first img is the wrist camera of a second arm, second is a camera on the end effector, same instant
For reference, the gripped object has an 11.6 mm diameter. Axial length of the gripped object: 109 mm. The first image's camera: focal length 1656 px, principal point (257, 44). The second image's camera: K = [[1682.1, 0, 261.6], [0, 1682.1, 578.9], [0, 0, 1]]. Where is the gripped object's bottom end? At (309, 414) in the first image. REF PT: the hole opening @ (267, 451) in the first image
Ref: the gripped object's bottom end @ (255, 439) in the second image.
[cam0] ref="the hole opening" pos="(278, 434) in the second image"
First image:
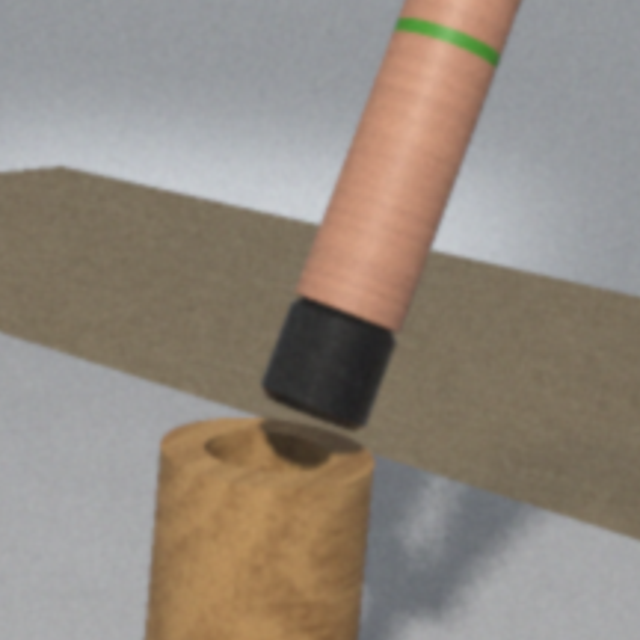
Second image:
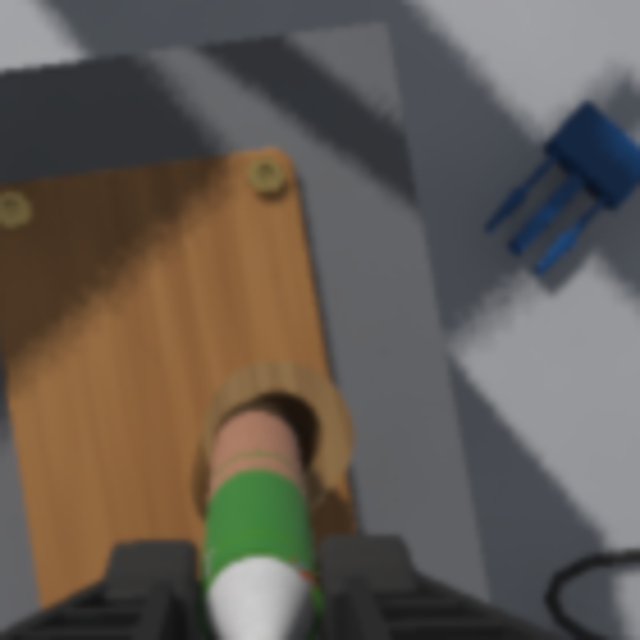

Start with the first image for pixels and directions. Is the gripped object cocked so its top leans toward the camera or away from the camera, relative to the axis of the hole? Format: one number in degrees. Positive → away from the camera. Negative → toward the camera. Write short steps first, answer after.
If it were straight, the gripped object would be seen about 73° from end-on
It's seen about 88° from end-on
Its top leans 88 - 73 = 15° away from the camera, so its leading end points toward the camera
So: 15
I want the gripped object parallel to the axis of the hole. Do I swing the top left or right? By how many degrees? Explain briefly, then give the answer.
Leading end at (309, 414)
30 mm back along its center line: (411, 139)
If it were straight, that would be at (335, 121)
The difference has a component of 79.9 px right
At about 9.8 px/mm, that's 79.9 / 9.8 = 8.2 mm
Its top leans asin(8.2 / 30) = 16° that way, so its leading end points left
So: left, 16°
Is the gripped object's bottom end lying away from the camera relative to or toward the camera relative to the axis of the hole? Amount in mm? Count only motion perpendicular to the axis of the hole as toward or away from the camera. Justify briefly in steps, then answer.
The first image: leading end at (309, 414), hole at (267, 451)
The second image: leading end at (255, 439), hole at (278, 434)
Let g be the gap along the axis, d the offset away from the first image's camera, and s the offset to the right in the first image
s ≈ 4.0 mm
In the first image it looks 4.0 mm out along the axis: 0.95 g + 0.31 d = 4.0
In the second image it looks -2.6 mm across the axis (right is positive): 0.89 d - 0.45 s = -2.6
Solving: g = 4.5 mm, d = -0.9 mm
So: toward, 0.9 mm
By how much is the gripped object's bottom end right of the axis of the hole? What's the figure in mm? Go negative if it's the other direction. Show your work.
Leading end at (309, 414), hole at (267, 451)
Gap along the axis ≈ 4.5 mm
Pushed straight in, it lands at (305, 457)
Its miss has a component of 38.8 px right
Scale that way ≈ 9.81 px/mm
Offset = 38.8 / 9.81 = 4.0 mm
So: 4.0
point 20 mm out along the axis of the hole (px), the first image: (284, 259)
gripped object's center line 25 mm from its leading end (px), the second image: (256, 474)
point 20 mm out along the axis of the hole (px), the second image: (292, 406)
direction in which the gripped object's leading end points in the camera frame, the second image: [-0.01, -0.26, 0.97]
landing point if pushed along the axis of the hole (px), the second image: (253, 445)
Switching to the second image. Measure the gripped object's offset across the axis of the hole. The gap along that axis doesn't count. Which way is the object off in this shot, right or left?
It's off to the left.
